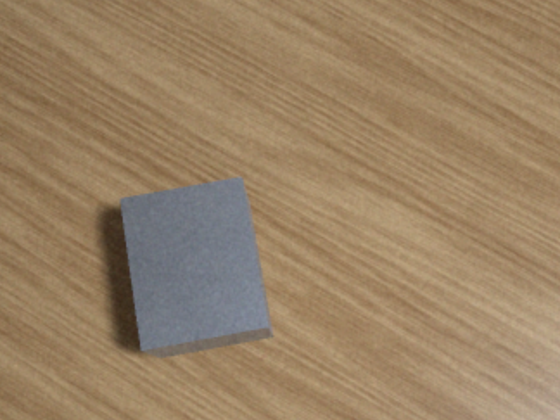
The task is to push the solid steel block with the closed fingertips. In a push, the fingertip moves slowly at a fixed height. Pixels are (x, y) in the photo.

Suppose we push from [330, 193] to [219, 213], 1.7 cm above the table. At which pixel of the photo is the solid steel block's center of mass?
[199, 270]

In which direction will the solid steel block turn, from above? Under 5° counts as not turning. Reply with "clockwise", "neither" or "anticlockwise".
anticlockwise
